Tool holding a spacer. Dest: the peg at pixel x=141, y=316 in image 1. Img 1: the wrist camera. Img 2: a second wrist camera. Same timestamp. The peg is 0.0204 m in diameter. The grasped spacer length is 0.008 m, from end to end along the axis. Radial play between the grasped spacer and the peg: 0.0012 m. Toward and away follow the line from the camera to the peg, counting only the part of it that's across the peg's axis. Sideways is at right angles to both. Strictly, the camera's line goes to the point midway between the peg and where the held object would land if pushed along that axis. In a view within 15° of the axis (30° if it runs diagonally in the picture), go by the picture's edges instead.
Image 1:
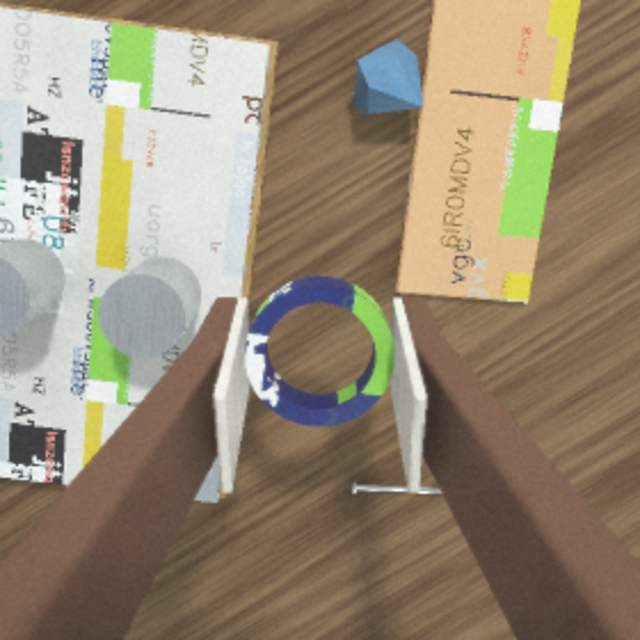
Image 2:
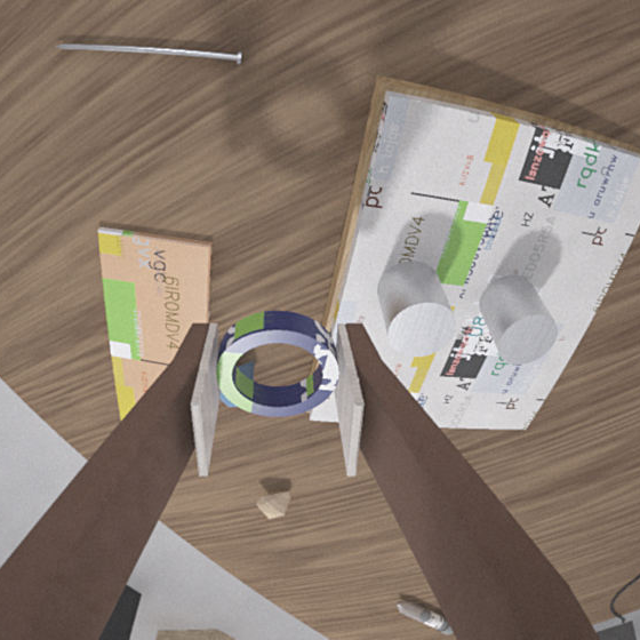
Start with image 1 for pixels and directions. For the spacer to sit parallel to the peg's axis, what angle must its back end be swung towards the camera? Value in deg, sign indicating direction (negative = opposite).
0
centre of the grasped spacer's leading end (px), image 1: (319,344)
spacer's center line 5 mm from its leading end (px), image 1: (319,352)
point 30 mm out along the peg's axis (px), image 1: (98,362)
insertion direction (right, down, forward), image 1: [0.00, -0.20, 0.98]
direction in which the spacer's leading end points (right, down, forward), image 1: [0.00, -0.20, 0.98]
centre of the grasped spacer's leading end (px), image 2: (277,355)
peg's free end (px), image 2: (422,330)
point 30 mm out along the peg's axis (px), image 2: (446,408)
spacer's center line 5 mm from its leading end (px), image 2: (277,369)
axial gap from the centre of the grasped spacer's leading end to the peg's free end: 12.6 mm
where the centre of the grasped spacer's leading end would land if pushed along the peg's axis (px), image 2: (277,324)
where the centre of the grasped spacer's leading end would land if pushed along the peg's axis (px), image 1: (319,327)
